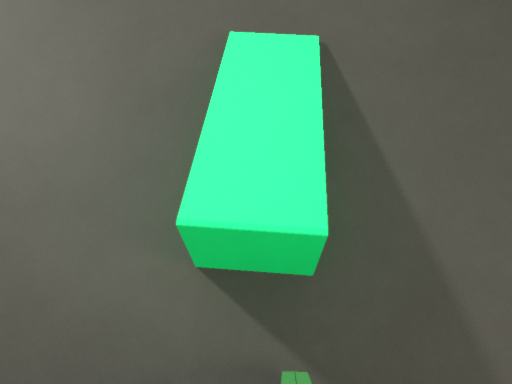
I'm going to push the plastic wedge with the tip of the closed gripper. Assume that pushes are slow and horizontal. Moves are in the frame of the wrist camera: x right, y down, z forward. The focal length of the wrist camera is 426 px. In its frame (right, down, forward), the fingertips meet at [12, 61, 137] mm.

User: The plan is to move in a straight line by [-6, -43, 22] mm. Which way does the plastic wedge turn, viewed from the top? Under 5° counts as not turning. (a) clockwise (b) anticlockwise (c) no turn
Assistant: c

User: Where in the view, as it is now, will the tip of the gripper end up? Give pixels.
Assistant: [271, 239]

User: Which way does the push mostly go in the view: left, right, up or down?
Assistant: up

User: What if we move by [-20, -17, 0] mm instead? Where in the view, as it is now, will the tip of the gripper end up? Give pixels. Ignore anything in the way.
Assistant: [230, 325]
